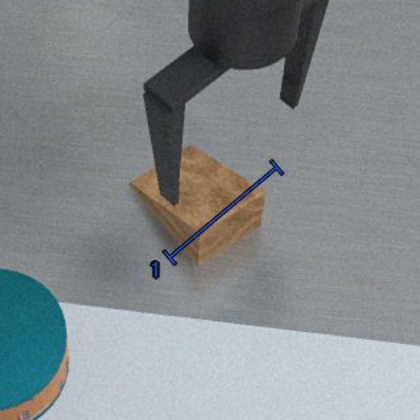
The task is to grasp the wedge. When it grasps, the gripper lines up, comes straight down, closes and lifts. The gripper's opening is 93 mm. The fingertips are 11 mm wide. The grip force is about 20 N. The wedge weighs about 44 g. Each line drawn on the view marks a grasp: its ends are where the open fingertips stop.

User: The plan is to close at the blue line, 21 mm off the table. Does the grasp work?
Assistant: Yes
